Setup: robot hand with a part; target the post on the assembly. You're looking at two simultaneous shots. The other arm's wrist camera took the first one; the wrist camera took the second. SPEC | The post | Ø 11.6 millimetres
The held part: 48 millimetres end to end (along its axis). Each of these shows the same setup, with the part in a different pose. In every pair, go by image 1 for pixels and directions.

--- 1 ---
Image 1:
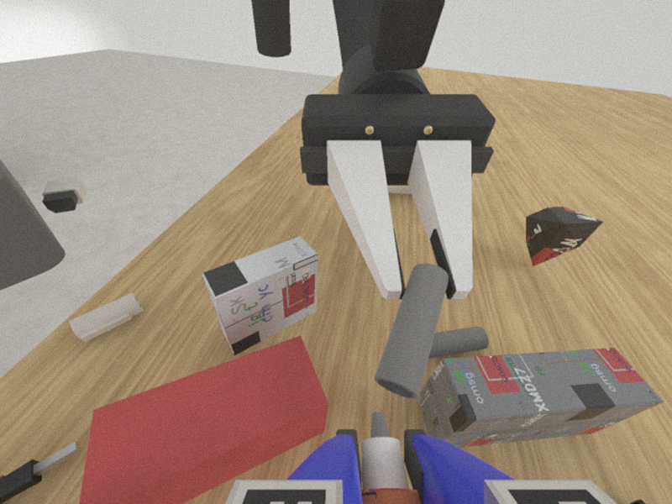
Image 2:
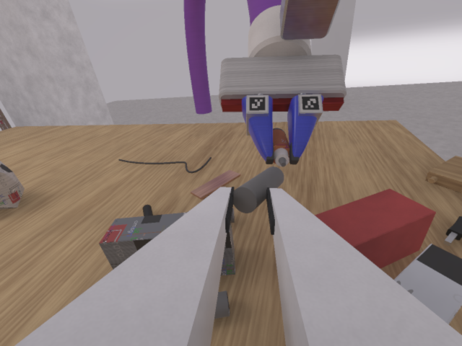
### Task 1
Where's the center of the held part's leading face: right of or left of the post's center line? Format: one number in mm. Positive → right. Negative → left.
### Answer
6.3
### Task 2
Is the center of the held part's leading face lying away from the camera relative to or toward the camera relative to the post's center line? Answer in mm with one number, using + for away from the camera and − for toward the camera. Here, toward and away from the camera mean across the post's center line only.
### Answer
6.2
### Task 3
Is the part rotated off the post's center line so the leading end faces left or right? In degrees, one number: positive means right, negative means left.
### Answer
-27
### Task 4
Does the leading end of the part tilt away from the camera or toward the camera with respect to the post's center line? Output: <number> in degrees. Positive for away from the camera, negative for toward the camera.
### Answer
8
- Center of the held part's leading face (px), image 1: [395, 388]
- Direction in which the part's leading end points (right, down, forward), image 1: [-0.42, 0.74, -0.53]

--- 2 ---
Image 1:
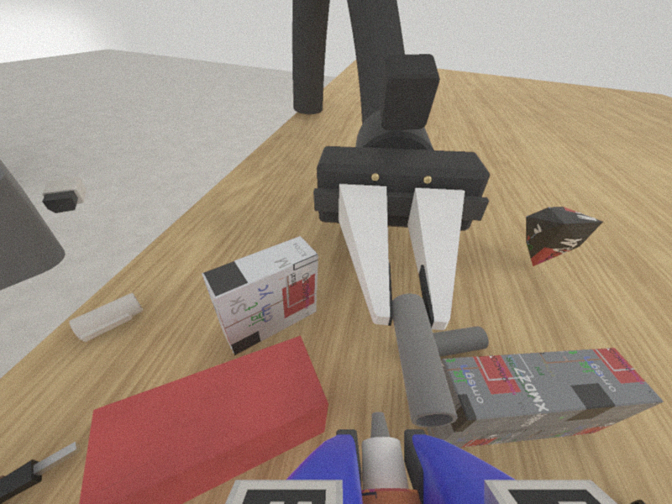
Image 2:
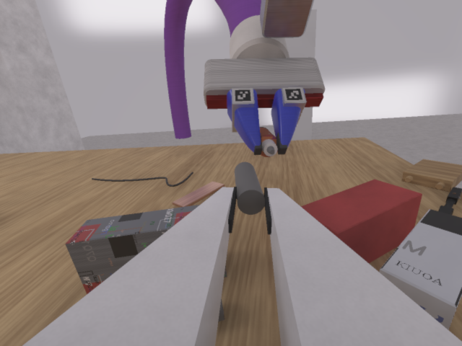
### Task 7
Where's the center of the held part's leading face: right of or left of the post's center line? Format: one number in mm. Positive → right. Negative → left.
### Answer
16.9
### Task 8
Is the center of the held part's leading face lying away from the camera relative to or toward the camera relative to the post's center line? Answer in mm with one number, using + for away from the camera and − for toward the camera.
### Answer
17.9
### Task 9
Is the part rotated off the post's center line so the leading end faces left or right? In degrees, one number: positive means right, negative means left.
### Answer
0
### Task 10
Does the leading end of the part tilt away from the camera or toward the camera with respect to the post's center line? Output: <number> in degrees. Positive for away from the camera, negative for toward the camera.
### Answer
0
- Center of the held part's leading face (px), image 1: [434, 420]
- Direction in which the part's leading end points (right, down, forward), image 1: [0.00, 0.67, -0.74]

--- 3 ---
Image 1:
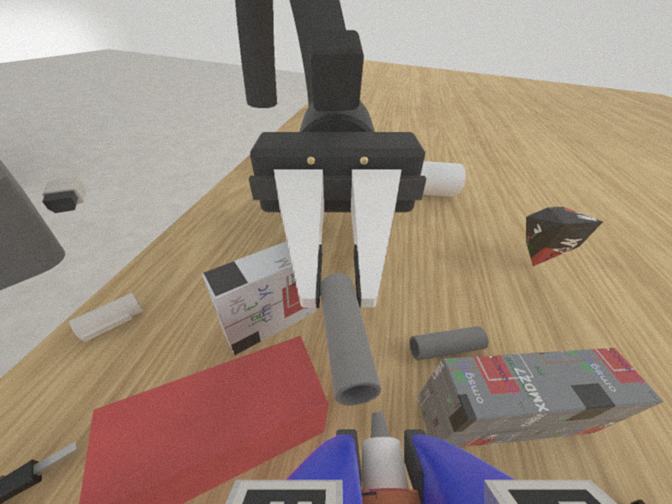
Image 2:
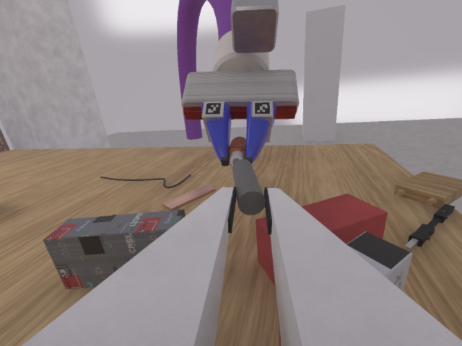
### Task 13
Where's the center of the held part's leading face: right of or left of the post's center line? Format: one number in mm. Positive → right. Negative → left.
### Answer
-5.4
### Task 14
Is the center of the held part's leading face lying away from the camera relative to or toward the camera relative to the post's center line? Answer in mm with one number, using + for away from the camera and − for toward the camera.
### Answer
0.6
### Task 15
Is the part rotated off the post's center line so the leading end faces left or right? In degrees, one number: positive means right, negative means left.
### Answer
9
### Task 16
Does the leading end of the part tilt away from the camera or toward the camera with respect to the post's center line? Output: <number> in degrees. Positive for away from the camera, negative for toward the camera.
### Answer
-2
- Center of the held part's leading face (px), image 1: [358, 395]
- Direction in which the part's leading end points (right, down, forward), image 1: [0.14, 0.62, -0.77]

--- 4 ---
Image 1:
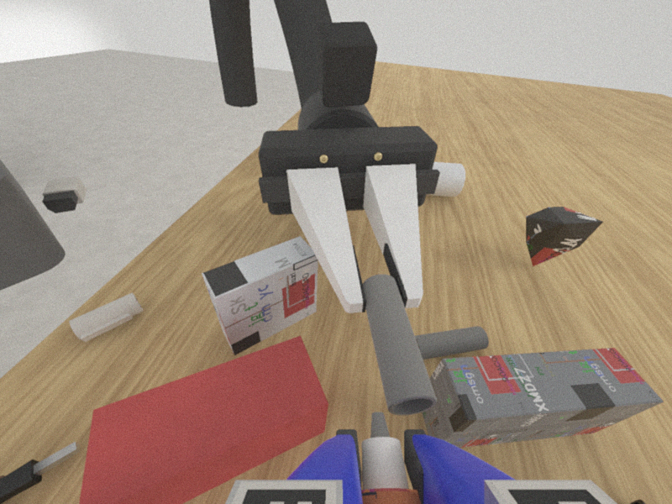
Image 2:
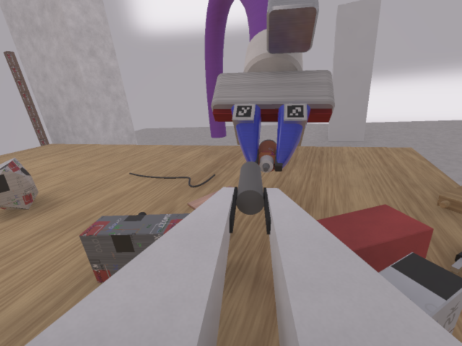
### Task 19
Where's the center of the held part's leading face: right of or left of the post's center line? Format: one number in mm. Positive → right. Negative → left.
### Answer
10.5
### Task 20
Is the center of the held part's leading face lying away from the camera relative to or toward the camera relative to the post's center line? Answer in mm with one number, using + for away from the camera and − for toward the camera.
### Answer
2.8
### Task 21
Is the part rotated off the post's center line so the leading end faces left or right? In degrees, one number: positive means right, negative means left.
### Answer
6
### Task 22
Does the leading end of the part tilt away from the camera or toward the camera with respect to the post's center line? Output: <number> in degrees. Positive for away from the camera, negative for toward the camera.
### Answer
1
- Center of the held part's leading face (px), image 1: [412, 406]
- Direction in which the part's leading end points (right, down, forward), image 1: [0.10, 0.67, -0.74]
